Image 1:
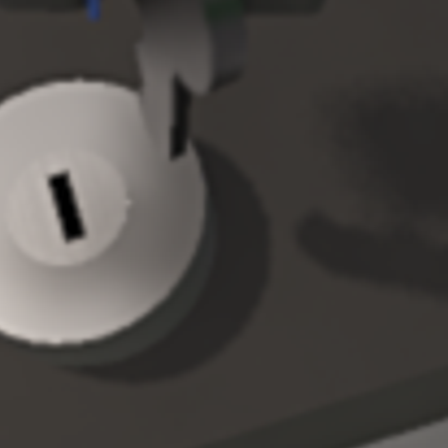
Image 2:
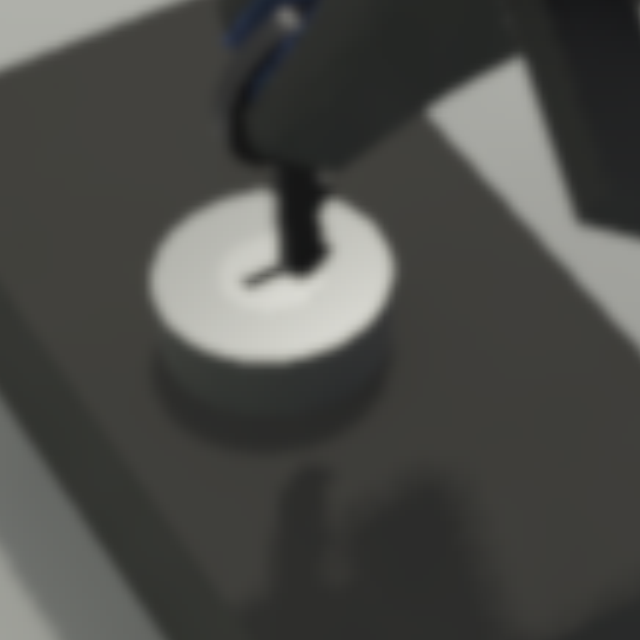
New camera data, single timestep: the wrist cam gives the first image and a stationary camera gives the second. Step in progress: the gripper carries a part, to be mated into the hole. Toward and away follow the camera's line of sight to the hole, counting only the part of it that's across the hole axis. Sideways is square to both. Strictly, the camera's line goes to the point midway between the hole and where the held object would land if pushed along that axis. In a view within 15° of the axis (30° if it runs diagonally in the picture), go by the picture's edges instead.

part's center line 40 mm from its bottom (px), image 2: (293, 64)
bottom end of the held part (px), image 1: (160, 136)
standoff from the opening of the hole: 1.10 cm
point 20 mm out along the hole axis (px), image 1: (22, 135)
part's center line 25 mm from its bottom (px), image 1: (163, 25)
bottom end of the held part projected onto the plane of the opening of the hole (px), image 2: (313, 333)
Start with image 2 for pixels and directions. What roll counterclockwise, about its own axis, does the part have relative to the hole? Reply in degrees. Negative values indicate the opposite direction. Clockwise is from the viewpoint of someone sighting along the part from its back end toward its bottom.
9
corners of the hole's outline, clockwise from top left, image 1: (46, 177), (67, 169), (87, 236), (65, 244)
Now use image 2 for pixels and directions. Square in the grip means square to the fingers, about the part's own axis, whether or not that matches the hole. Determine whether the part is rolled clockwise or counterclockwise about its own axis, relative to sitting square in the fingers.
counterclockwise
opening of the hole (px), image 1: (66, 206)
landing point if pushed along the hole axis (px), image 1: (175, 175)
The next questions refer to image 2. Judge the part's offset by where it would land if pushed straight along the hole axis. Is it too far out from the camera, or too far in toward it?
Too far in toward the camera, 11.8 mm.
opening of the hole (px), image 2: (271, 273)
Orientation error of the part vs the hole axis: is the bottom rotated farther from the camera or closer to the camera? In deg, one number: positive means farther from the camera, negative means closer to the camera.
9
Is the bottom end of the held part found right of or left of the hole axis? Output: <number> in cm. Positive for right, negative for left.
0.48
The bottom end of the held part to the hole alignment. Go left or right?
left
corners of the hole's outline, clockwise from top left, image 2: (238, 279), (295, 255), (304, 267), (247, 291)
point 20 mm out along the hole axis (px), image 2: (261, 159)
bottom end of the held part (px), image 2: (308, 272)
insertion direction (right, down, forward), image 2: [0.03, 0.70, 0.71]
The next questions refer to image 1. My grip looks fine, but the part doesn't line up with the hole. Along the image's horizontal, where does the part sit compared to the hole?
To the right of it.
